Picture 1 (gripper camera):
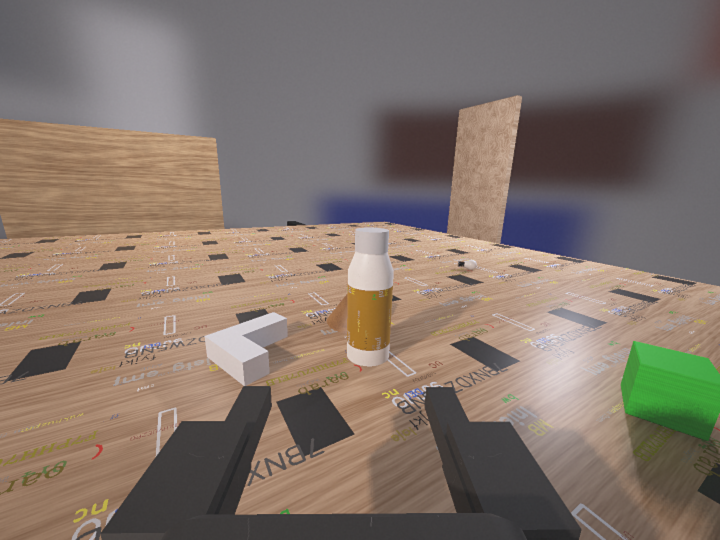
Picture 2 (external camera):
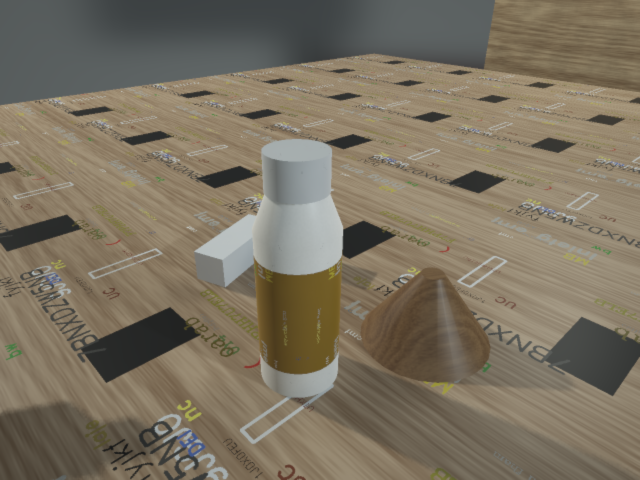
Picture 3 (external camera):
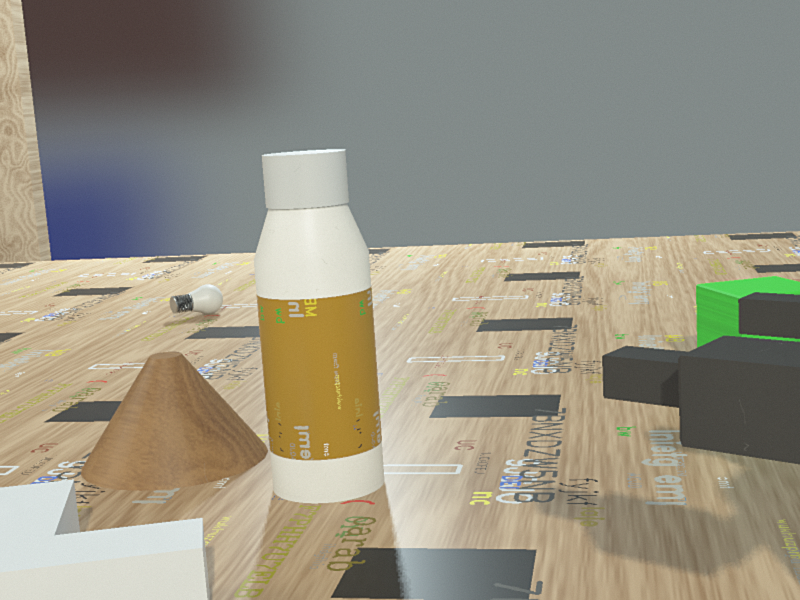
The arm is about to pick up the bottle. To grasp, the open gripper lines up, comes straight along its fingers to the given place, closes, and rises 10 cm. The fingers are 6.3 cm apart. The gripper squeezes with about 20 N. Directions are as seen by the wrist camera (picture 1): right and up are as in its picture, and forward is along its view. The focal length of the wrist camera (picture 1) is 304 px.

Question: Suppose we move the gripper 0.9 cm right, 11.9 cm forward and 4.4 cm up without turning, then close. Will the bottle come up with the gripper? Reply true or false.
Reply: false

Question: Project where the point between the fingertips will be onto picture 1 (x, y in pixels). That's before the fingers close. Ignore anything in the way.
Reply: (365, 279)

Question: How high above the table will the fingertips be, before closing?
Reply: 7.8 cm
